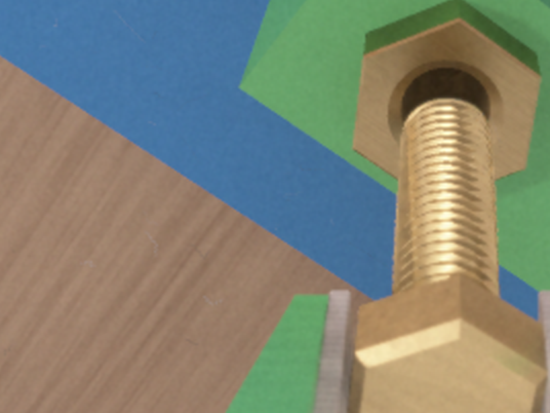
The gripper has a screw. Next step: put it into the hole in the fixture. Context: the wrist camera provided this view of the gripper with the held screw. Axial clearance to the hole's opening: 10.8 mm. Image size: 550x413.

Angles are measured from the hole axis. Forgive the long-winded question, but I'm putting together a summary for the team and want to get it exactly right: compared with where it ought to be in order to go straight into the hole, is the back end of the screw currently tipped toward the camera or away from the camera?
Away
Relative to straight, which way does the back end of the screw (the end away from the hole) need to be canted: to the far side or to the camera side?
Camera side
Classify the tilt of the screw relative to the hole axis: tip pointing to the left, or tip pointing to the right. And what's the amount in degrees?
right, 1 degree
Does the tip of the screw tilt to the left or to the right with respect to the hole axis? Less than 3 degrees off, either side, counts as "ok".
ok
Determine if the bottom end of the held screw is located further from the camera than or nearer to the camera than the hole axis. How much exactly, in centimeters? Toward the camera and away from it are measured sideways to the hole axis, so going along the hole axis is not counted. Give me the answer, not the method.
nearer, 0.18 cm
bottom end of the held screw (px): [446, 135]
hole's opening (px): [445, 114]
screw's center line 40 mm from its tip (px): [445, 341]
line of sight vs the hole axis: 24 degrees
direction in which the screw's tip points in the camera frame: [0.01, -0.49, 0.87]
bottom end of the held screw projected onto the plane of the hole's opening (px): [446, 102]
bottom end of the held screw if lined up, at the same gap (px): [446, 147]
